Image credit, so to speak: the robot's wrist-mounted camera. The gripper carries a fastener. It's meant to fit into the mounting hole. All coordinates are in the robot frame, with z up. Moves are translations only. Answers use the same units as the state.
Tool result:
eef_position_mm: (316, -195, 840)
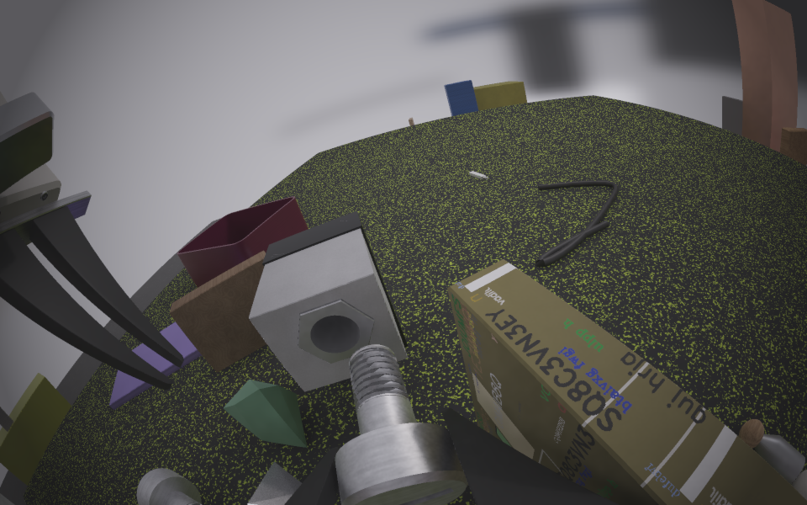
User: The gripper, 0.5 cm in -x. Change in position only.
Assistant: (-5, 0, 0)
